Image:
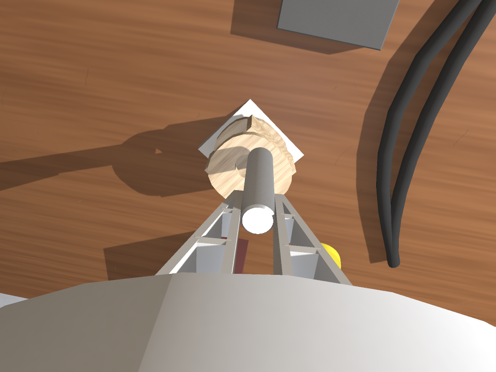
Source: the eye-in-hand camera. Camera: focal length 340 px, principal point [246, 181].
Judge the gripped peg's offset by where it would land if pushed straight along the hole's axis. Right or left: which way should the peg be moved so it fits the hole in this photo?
left
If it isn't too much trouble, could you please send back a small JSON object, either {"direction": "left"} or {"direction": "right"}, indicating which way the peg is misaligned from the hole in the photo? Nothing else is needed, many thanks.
{"direction": "right"}
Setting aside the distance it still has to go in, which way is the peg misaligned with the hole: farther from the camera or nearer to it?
Nearer
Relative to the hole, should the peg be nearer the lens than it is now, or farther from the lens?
Farther
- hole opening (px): [248, 166]
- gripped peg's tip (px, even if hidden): [260, 158]
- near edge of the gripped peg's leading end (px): [260, 148]
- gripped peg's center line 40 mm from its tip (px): [258, 208]
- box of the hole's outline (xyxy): [235, 154, 261, 178]
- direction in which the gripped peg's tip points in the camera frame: [0.05, -0.45, 0.89]
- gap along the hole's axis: 5.3 mm
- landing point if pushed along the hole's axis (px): [260, 153]
